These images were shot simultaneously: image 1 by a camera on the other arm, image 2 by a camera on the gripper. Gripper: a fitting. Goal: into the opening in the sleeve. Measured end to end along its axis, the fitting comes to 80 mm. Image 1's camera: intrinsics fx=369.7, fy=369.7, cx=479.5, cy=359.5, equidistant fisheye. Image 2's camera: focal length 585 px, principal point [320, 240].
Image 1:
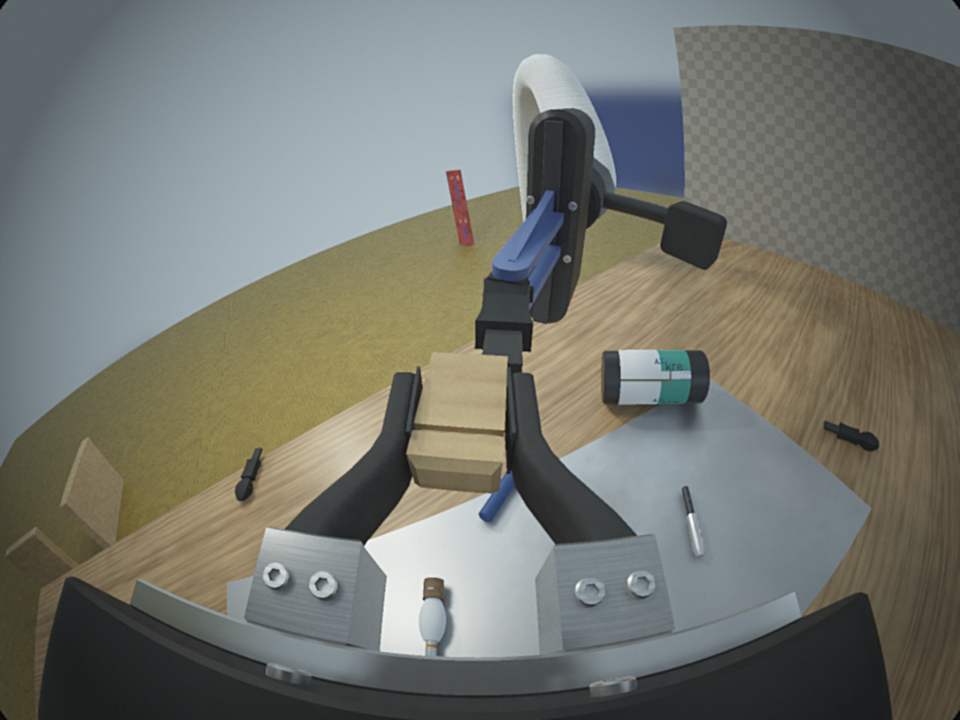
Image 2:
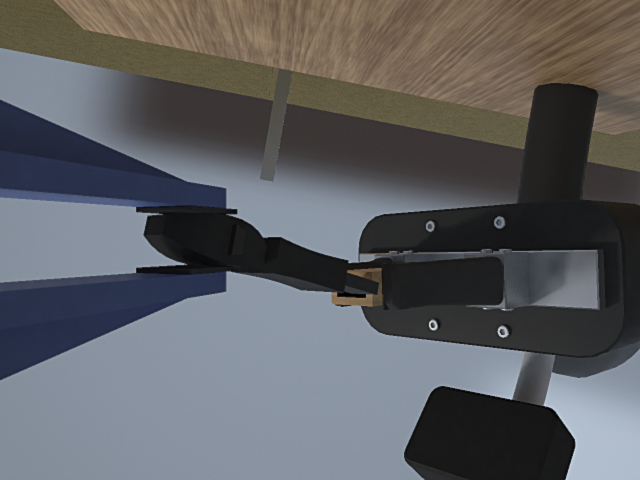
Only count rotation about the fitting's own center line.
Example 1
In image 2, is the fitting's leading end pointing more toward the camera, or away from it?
away
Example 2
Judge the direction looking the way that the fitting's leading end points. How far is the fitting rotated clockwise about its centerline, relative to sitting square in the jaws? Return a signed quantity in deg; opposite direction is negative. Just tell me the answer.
-1
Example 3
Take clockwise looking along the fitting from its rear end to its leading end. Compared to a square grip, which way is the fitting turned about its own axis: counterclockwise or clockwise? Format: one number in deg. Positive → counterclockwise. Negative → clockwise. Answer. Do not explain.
+1
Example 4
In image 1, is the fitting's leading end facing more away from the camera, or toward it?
toward
